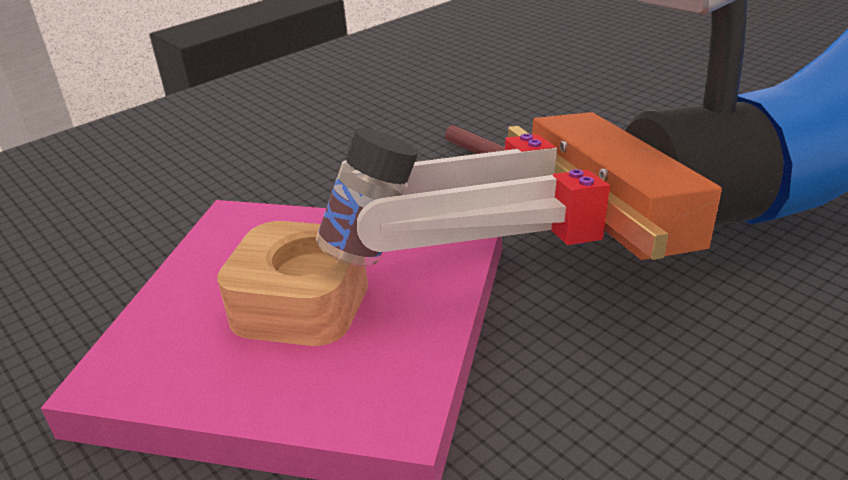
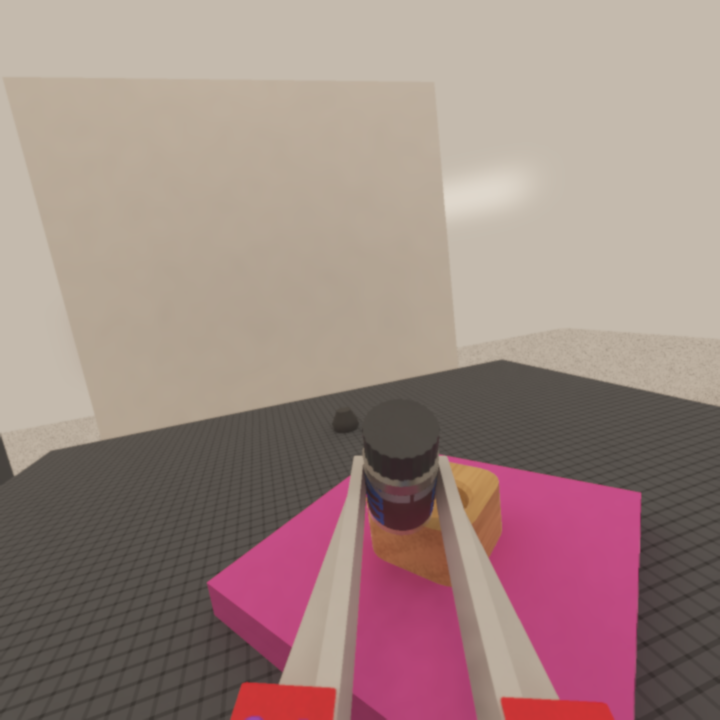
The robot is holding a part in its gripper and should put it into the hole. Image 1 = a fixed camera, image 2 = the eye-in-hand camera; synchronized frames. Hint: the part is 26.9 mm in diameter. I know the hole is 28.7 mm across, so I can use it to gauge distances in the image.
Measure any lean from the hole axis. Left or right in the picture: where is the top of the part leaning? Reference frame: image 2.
Right

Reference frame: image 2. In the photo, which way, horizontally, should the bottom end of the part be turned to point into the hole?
Right

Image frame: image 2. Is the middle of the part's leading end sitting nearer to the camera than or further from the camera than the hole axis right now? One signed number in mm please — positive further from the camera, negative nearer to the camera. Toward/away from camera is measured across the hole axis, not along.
-14.6

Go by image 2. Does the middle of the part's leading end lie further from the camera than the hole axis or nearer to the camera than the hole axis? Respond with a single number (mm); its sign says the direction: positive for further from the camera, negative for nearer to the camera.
-14.6

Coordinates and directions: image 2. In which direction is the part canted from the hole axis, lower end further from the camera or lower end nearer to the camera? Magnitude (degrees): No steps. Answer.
further, 28°

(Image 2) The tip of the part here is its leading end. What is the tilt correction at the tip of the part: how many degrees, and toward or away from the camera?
28° toward the camera
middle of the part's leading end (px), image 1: (346, 252)
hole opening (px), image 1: (305, 252)
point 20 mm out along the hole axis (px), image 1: (297, 211)
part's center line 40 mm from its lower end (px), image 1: (379, 162)
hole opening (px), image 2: (435, 495)
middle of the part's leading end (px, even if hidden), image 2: (400, 504)
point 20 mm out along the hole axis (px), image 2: (431, 453)
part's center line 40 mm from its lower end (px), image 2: (400, 443)
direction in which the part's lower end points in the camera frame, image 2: [0.07, 0.78, 0.62]
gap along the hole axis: 5.5 mm
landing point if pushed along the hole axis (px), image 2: (401, 517)
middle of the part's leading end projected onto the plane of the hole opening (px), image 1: (348, 264)

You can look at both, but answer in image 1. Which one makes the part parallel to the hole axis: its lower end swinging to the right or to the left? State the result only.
right

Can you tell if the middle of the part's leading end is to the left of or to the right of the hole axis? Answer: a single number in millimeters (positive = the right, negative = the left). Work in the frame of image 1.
16.5

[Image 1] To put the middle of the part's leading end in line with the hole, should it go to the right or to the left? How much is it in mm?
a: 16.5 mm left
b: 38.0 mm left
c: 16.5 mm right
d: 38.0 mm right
a

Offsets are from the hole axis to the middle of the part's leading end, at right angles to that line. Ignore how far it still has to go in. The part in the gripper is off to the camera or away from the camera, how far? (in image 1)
To the camera, 13.3 mm.

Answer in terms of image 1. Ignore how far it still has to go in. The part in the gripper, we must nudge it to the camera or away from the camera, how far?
Away from the camera, 13.3 mm.
